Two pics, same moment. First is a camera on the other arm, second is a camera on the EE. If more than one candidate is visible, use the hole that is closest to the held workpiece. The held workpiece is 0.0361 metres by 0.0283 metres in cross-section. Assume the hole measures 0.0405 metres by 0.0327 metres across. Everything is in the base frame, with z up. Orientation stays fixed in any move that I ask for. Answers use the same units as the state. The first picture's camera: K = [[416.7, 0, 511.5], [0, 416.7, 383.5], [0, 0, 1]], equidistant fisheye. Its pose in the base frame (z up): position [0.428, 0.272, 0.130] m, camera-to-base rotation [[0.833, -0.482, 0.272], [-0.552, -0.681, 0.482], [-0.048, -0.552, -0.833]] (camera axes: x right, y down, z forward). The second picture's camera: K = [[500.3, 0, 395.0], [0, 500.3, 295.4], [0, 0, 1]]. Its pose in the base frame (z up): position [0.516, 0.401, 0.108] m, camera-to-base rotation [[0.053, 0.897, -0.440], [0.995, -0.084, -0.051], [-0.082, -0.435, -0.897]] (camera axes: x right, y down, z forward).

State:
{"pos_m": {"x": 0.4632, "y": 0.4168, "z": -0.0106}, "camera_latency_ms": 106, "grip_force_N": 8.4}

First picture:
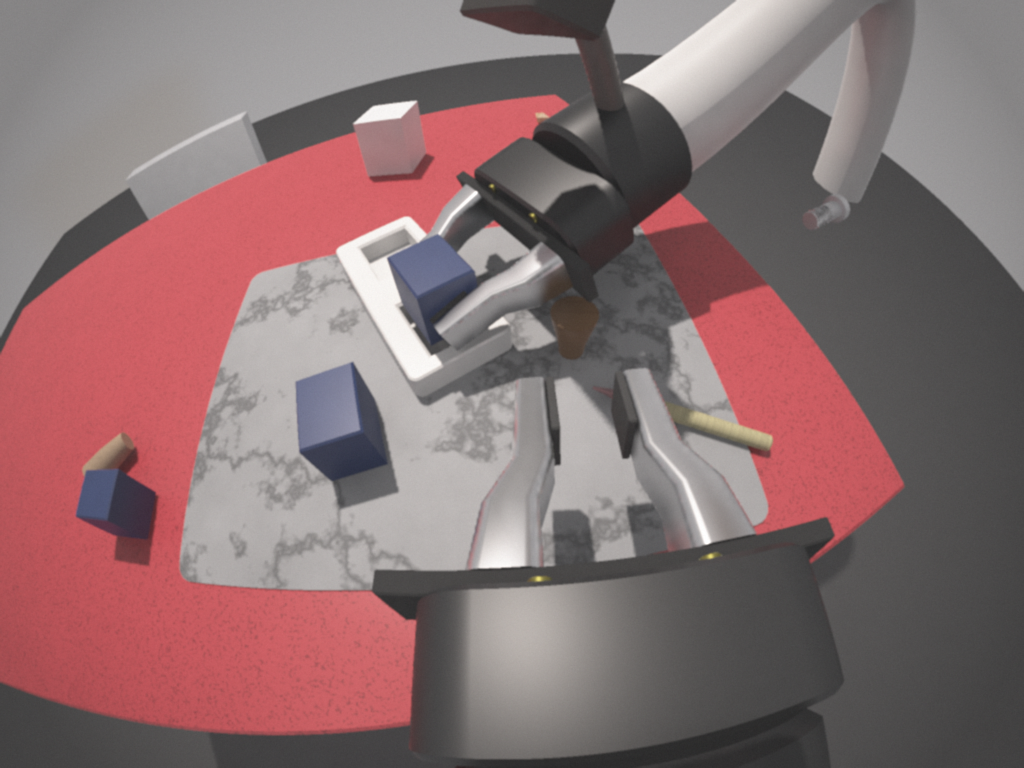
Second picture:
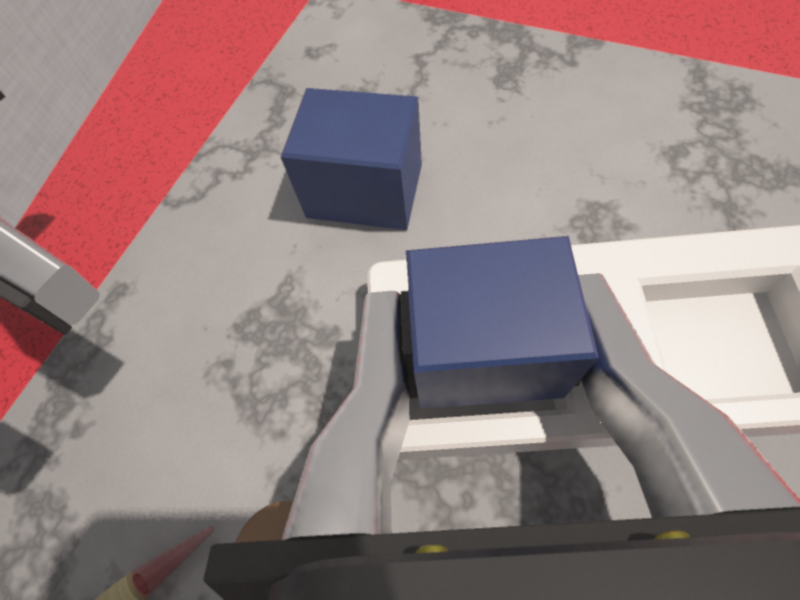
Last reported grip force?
8.4 N
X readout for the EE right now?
0.4632
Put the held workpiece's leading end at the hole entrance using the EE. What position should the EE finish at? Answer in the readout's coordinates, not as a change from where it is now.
{"x": 0.4631, "y": 0.4156, "z": -0.0108}
